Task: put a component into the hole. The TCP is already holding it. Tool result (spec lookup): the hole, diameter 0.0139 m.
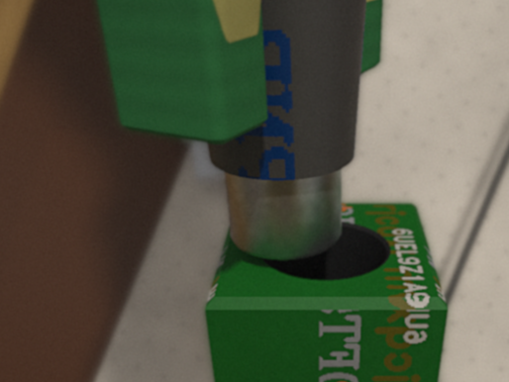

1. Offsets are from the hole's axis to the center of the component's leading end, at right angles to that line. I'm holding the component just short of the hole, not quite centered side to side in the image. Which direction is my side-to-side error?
Leftward.
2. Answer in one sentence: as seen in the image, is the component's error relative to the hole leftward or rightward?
Its error is leftward.
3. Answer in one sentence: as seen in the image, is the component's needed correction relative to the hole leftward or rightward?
Its needed correction is rightward.
